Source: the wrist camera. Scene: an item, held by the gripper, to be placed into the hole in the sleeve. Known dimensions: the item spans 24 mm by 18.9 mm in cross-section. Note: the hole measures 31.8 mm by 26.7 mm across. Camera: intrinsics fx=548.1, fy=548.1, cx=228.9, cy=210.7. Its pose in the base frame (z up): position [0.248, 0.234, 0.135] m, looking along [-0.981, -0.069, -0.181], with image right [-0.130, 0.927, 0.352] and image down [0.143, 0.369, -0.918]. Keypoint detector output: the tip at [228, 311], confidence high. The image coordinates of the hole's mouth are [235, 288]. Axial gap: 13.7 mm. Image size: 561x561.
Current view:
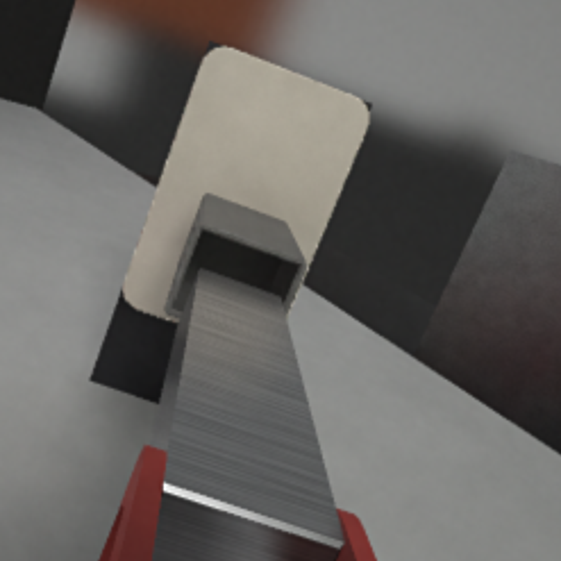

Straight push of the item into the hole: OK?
Yes. It's lined up and straight, so push it straight in.
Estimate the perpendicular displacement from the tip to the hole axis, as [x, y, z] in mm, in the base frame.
[-0.2, 1.2, 2.7]
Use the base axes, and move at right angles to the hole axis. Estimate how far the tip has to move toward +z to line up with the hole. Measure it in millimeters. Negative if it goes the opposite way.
+2.7
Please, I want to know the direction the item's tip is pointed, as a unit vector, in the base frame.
[-0.99, -0.14, 0.00]
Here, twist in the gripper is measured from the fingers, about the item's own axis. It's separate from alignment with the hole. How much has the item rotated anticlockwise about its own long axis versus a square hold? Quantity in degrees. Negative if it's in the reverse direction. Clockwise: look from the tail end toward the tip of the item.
0
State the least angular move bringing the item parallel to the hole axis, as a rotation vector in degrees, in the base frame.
[0, 0, 0]
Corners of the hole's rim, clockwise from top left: [201, 230], [300, 266], [267, 343], [171, 309]
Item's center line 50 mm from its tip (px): [228, 409]
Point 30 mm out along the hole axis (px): [236, 327]
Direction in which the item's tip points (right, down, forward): [0.00, -0.20, 0.98]
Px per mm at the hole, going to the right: 3.3
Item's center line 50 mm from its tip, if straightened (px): [228, 408]
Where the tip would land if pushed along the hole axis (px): [228, 294]
